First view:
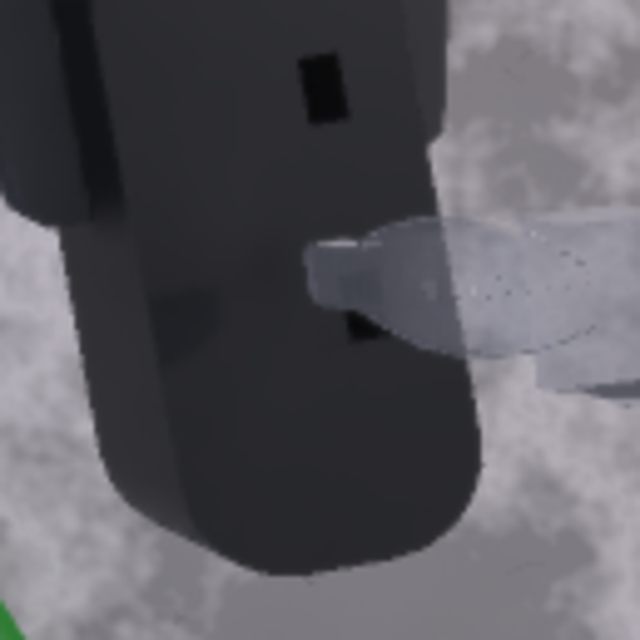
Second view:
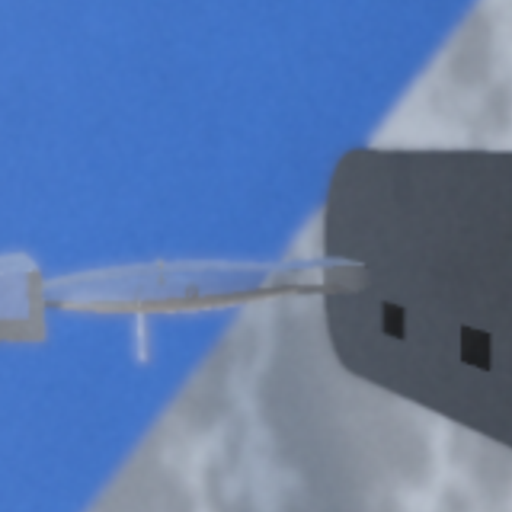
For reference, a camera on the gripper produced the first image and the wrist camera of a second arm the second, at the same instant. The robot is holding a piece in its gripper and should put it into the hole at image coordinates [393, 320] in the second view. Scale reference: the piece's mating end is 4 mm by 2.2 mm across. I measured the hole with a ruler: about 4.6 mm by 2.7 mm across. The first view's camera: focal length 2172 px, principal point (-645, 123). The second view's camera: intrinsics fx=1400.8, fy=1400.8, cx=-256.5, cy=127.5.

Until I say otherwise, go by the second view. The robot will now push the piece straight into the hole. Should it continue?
No. Swing the piece's back end 5.1° toward the top of the picture, pivoting on its leading end. Twist it 4.2° anticlockwise, as seen from its back end. Move the piece 3.8 mm toward the bottom of the picture and 3.8 mm further from the camera. Then guide it straight in.
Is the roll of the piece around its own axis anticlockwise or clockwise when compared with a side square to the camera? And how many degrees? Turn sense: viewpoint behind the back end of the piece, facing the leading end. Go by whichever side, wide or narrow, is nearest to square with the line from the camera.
Unclear from this view: somewhere between 32.0° clockwise and 2.0° clockwise. A closer look or another angle would help.
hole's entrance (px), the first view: (364, 305)
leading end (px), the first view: (317, 271)
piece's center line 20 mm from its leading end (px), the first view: (508, 290)
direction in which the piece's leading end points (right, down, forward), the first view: [-0.08, 0.01, 1.00]
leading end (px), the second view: (363, 273)
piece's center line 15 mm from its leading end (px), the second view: (173, 285)
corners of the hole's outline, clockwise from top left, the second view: (383, 300), (405, 307), (405, 341), (382, 333)
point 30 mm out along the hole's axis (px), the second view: (25, 312)
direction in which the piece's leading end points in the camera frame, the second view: [1.00, -0.08, -0.06]
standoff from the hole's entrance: 3.7 mm
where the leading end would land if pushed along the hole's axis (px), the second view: (411, 274)
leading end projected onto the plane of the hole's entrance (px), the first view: (292, 267)
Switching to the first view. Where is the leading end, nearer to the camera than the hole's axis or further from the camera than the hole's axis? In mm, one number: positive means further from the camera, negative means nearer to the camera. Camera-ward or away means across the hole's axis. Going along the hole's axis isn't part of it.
-5.1
